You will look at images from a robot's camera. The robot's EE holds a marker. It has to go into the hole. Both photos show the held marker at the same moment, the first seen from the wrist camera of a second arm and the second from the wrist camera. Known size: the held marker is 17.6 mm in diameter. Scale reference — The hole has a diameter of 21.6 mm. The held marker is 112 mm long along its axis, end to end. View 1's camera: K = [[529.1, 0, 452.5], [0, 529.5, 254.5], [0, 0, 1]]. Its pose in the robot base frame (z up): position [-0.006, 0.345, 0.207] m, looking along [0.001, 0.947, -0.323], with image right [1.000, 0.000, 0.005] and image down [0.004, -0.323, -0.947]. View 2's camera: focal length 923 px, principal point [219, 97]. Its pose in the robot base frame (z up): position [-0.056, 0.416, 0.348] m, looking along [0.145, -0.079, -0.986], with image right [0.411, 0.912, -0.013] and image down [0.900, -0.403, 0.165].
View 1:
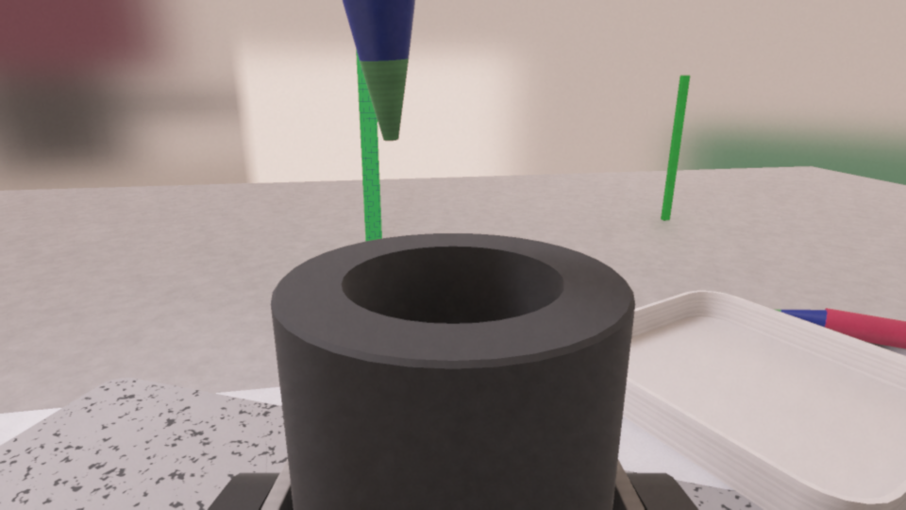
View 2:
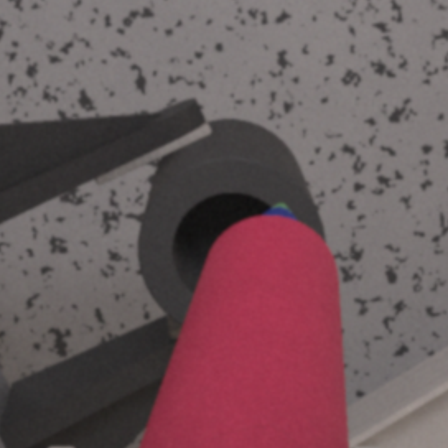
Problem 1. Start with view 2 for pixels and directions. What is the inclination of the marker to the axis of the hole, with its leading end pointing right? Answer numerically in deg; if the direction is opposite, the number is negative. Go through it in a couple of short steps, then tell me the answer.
Leading end at [281, 208]
50 mm back along its center line: [263, 330]
If it were straight, that would be at [313, 327]
The difference has a component of 49.6 px left
At about 8.85 px/mm, that's 49.6 / 8.85 = 5.6 mm
Its tail end leans asin(5.6 / 50) = 6° that way, so its leading end points right
Answer: 6
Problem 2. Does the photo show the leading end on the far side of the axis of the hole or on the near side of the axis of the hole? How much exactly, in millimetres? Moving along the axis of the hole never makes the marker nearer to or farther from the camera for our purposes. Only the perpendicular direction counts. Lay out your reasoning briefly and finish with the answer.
View 2: leading end at [281, 208], hole at [231, 250]
View 1: leading end at [391, 139], hole at [452, 277]
Let g be the gap along the axis, d the offset away from view 2's camera, and s the offset to the right in view 2
s ≈ 9.6 mm
In view 2 it looks -6.4 mm out along the axis: 0.31 g + 0.95 d - 0.09 s = -6.4
In view 1 it looks 15.6 mm out along the axis: 0.94 g - 0.09 d + 0.33 s = 15.6
Solving: g = 12.3 mm, d = -9.8 mm
Answer: Near side, 9.8 mm
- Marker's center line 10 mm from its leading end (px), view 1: [383, 44]
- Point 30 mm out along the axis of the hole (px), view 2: [235, 313]
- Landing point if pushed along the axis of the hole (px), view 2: [276, 189]
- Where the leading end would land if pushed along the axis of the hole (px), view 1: [394, 243]
